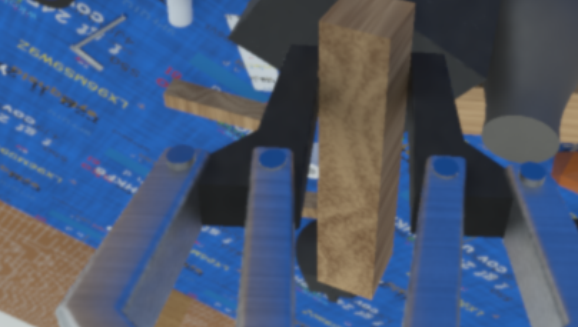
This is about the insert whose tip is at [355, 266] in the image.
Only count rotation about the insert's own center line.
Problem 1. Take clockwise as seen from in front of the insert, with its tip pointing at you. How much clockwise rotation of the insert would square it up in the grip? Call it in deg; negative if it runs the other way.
20

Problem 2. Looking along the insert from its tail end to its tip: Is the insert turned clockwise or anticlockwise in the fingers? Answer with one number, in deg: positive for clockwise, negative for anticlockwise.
20

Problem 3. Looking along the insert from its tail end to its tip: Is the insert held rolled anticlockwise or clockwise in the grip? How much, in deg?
20° clockwise

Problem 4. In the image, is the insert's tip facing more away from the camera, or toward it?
Away

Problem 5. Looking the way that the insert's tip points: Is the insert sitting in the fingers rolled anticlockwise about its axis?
No
